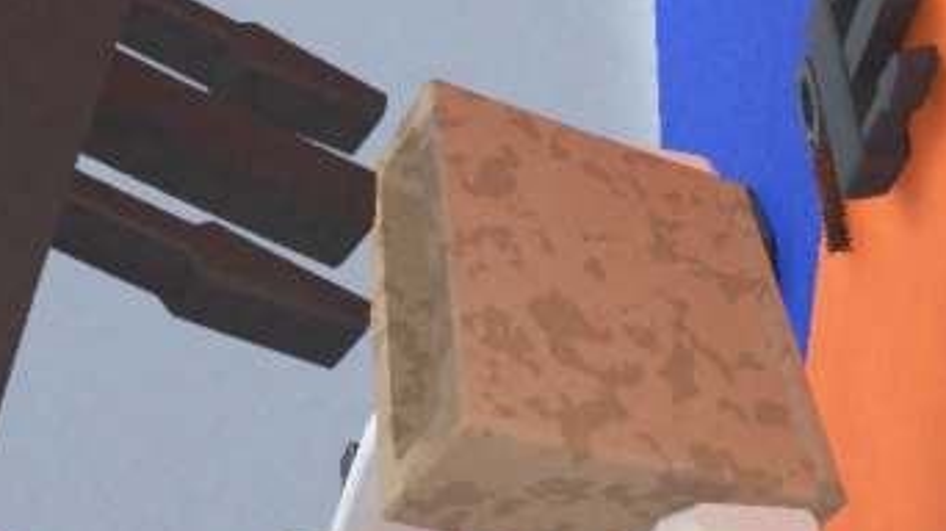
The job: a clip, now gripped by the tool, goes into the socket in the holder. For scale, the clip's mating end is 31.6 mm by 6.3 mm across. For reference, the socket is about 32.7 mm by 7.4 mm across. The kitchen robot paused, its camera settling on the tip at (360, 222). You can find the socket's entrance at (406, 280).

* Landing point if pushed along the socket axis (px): (397, 234)
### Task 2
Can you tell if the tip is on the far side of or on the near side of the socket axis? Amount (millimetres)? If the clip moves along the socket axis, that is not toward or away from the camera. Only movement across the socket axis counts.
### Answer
Far side, 5.3 mm
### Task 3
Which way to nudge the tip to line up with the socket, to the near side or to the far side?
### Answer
Near side
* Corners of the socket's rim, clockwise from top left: (416, 119), (440, 411), (394, 467), (379, 176)
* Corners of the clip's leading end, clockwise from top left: (387, 91), (370, 328), (329, 373), (353, 136)
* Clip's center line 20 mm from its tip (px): (142, 121)
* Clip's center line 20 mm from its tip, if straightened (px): (133, 144)
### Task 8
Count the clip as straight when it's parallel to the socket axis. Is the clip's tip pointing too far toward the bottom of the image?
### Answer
Yes
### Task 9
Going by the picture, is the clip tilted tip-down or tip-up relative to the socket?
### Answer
tip-down
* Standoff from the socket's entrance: 3.4 mm
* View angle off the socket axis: 69.8°
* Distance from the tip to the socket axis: 6.3 mm
